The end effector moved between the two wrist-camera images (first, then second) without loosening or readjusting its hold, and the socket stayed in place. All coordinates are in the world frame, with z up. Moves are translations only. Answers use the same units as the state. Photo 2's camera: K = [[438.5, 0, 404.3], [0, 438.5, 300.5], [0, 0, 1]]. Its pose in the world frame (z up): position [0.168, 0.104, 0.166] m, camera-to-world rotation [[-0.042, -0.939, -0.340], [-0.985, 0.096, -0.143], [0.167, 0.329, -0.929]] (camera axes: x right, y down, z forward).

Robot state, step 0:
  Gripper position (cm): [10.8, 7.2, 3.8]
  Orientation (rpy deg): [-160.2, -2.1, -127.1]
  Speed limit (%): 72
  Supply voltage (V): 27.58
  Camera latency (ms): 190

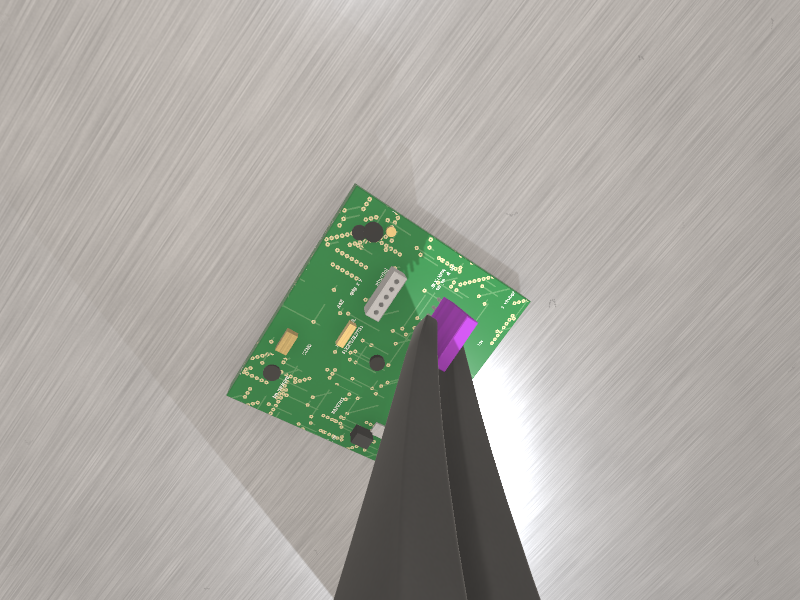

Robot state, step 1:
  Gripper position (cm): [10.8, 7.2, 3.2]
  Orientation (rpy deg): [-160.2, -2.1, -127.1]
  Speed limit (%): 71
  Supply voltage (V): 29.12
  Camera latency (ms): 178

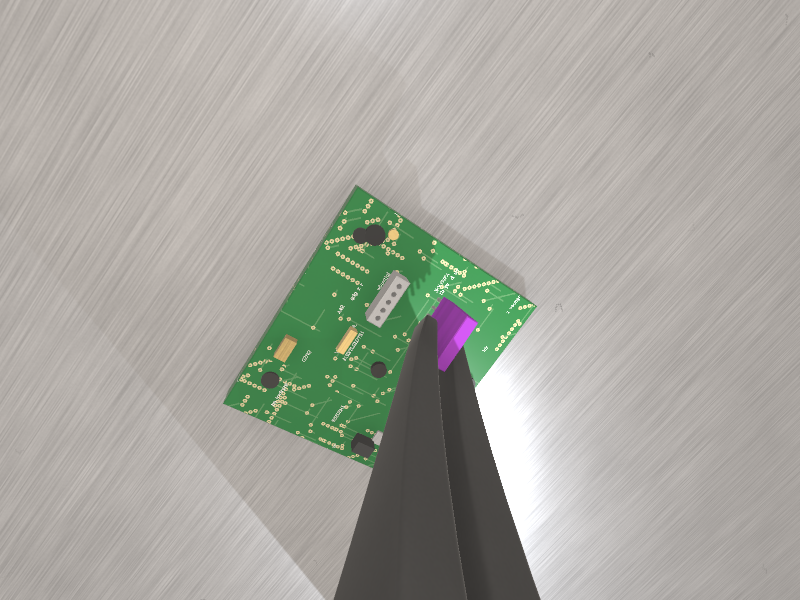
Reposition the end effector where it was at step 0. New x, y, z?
[10.8, 7.2, 3.8]
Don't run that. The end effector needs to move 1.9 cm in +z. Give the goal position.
[10.8, 7.2, 5.1]
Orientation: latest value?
[-160.2, -2.1, -127.1]
